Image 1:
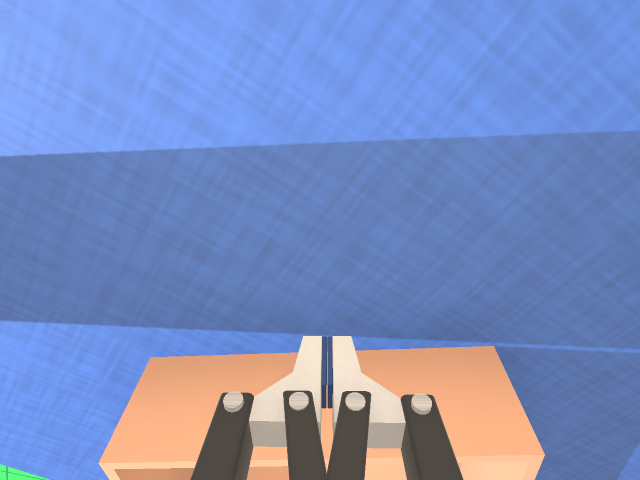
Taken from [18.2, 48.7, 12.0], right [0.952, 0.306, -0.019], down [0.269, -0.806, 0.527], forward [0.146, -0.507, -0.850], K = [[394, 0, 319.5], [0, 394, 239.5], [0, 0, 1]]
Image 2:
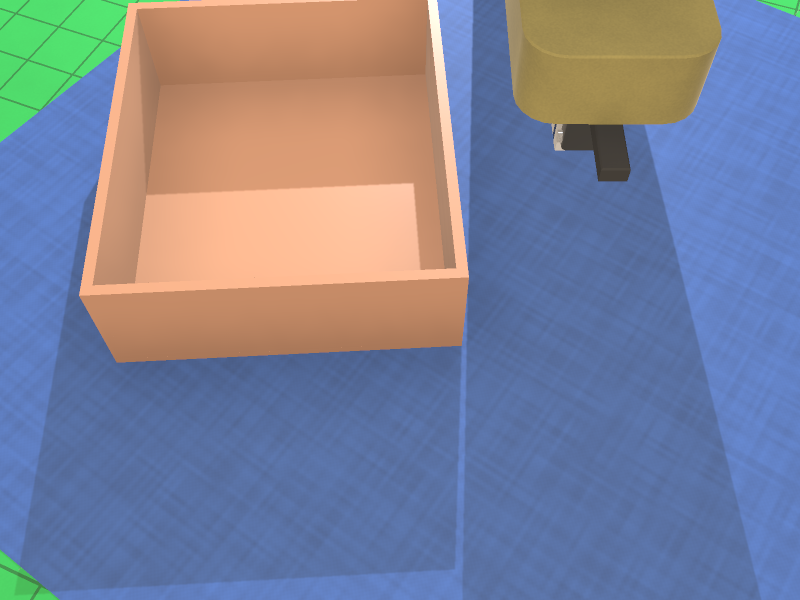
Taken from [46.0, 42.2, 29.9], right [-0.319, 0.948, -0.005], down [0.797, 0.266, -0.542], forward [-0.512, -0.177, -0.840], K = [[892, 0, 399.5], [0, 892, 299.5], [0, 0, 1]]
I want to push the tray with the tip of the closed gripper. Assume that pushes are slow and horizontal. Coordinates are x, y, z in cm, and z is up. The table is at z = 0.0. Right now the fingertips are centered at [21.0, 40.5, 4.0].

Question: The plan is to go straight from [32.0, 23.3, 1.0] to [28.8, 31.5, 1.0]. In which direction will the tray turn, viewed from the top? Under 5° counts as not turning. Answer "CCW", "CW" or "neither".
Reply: CCW
